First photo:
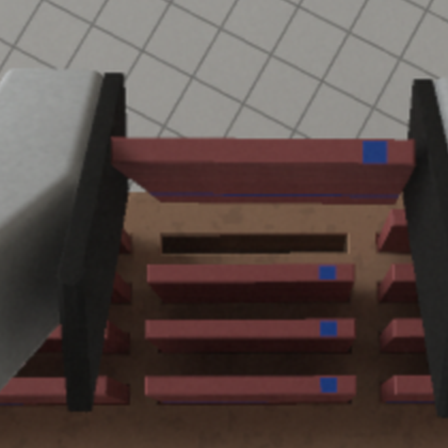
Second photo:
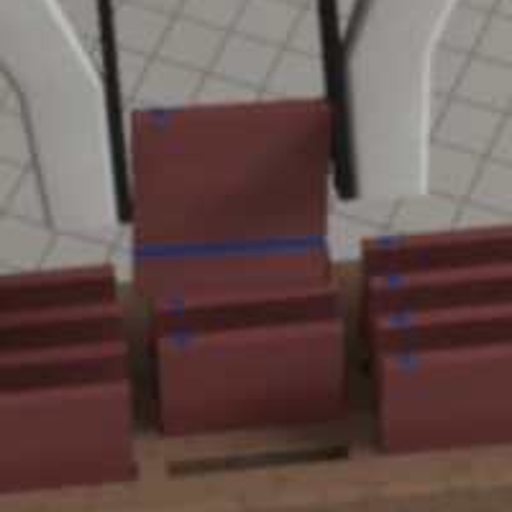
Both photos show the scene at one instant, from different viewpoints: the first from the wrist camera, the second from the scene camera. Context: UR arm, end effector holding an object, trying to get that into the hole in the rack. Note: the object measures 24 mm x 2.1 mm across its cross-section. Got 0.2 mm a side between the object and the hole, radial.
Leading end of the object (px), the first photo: (277, 193)
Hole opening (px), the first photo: (254, 243)
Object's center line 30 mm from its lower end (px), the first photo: (263, 154)
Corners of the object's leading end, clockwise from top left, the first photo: (161, 182), (394, 184), (394, 205), (161, 203)
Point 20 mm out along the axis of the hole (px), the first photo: (250, 216)
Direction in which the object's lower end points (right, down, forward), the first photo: [0.04, 0.11, 0.99]
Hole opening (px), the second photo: (256, 459)
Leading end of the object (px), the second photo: (228, 289)
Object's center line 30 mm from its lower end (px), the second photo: (231, 120)
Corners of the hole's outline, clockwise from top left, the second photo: (164, 461), (346, 443), (349, 458), (166, 476)
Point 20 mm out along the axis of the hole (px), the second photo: (255, 370)
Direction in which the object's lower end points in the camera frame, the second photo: [0.03, 0.65, 0.76]
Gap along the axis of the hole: 36.9 mm
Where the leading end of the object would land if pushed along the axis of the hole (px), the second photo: (231, 457)
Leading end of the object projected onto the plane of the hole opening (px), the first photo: (279, 248)
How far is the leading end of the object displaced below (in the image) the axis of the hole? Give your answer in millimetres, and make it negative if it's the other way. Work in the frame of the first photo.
0.6
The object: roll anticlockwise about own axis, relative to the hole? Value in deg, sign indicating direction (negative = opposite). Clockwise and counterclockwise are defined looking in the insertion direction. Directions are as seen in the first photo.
-1
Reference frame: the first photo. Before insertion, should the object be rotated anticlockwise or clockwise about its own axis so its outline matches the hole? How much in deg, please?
Anticlockwise, 1°
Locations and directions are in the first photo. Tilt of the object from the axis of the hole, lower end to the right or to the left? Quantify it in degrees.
Right, 2°
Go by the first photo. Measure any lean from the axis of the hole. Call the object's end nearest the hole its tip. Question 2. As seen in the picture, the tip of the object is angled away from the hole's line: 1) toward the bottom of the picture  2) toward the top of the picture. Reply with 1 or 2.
2
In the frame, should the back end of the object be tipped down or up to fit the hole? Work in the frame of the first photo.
up
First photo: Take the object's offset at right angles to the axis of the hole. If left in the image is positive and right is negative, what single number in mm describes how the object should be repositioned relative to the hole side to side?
+3.2 mm
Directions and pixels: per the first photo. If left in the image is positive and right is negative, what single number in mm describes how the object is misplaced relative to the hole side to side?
-3.2 mm
